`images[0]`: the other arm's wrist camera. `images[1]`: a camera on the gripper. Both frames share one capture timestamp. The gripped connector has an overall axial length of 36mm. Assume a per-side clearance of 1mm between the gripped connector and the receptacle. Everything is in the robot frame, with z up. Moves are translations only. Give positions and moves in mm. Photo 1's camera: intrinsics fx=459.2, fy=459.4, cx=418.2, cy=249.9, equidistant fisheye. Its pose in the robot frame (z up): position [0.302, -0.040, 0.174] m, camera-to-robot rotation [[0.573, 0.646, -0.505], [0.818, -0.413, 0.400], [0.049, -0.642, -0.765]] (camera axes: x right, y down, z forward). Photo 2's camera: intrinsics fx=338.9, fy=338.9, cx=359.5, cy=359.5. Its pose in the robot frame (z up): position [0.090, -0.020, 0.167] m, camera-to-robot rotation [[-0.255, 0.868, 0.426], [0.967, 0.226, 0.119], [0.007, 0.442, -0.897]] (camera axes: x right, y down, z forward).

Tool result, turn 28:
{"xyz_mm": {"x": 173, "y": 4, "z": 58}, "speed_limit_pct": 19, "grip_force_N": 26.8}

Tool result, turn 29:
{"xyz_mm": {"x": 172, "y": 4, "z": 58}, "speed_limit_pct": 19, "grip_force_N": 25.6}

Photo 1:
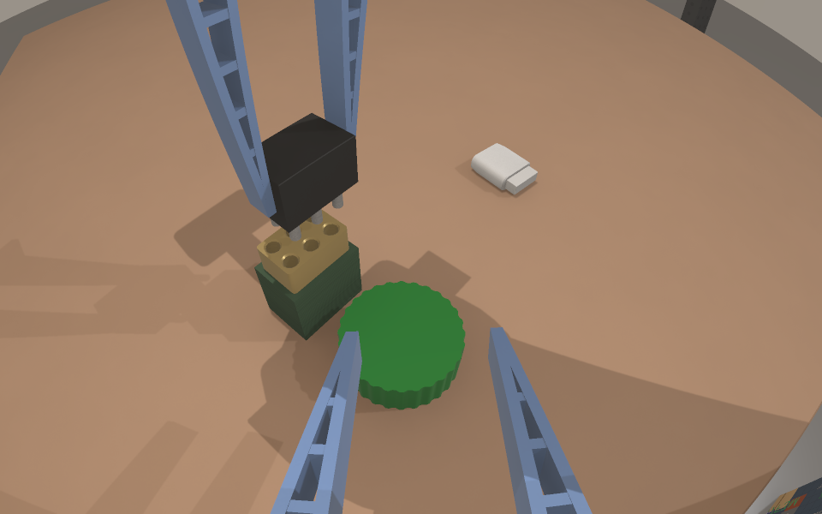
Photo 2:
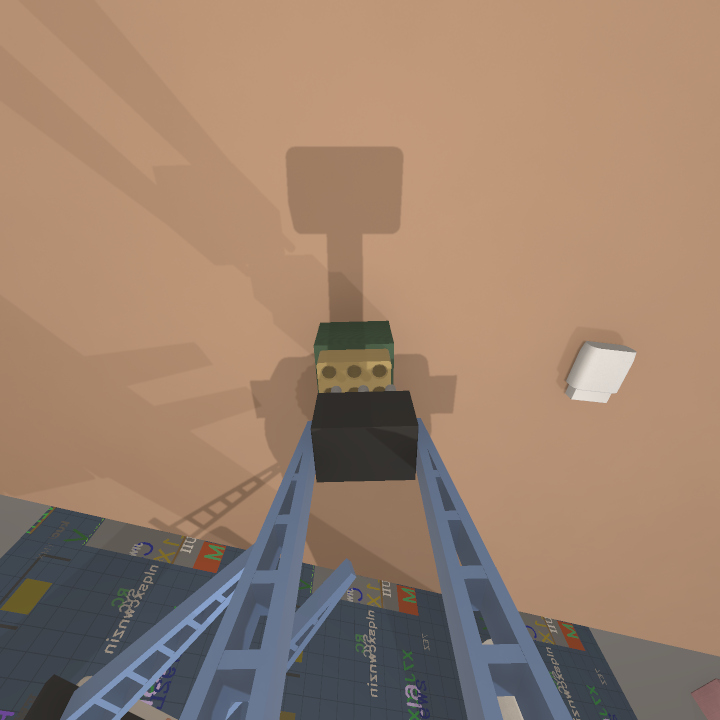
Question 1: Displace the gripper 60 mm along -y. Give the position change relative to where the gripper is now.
{"x": 0, "y": -60, "z": 0}
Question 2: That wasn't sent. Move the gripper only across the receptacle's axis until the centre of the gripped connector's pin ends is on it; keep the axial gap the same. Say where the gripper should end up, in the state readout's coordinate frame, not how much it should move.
{"x": 171, "y": 0, "z": 58}
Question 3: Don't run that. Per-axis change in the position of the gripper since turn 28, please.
{"x": -1, "y": 0, "z": 0}
